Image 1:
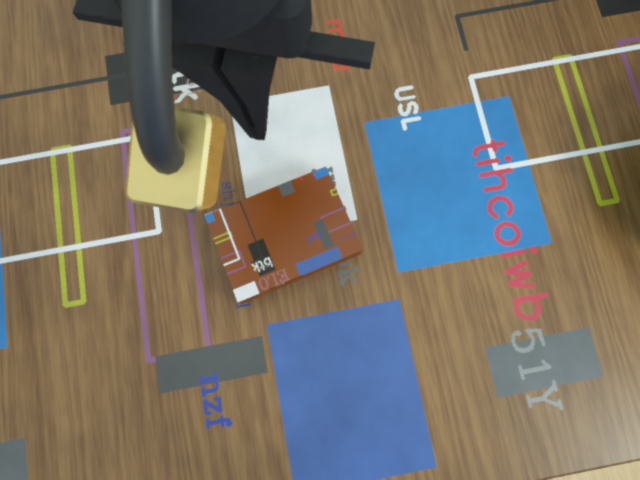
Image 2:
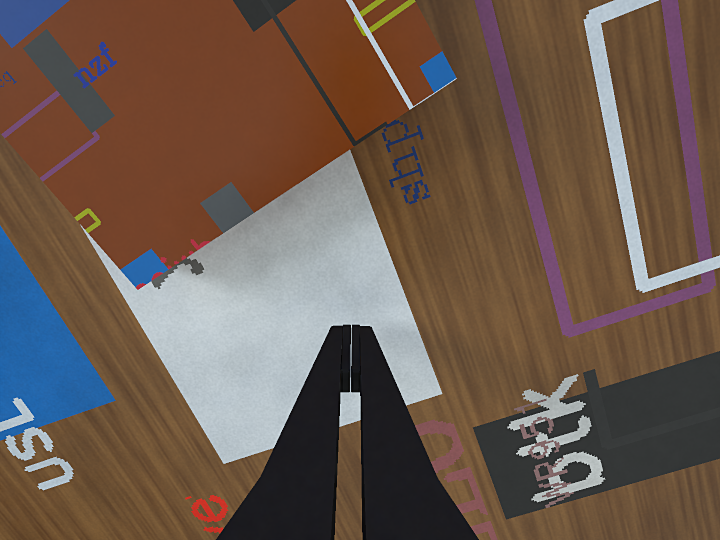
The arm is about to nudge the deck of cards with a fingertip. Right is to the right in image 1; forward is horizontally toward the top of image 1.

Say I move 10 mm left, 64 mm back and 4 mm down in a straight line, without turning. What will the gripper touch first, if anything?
The deck of cards
